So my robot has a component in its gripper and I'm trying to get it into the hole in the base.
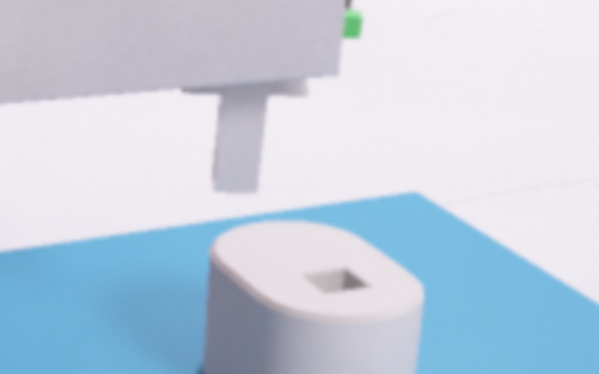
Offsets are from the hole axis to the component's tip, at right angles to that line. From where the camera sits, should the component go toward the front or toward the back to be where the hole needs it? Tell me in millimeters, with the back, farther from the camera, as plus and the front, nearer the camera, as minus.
-1.3 mm
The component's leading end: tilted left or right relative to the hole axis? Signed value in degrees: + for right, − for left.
-2
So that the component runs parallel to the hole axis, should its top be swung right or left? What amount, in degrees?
2° left
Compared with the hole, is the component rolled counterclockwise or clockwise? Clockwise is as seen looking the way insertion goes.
clockwise
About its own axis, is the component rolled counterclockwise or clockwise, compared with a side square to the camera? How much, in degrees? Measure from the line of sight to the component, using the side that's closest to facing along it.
Hard to tell from this view: probably between 16° clockwise and 14° counterclockwise. I'd look again from closer, or from another side.
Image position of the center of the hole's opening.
(335, 280)
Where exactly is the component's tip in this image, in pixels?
(234, 184)
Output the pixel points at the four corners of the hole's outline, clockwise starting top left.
(301, 274), (344, 267), (370, 286), (325, 293)
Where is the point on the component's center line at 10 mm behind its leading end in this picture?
(242, 100)
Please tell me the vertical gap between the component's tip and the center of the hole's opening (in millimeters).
10.1
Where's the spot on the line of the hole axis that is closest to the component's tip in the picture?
(342, 195)
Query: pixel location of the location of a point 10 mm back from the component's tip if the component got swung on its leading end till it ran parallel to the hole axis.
(239, 98)
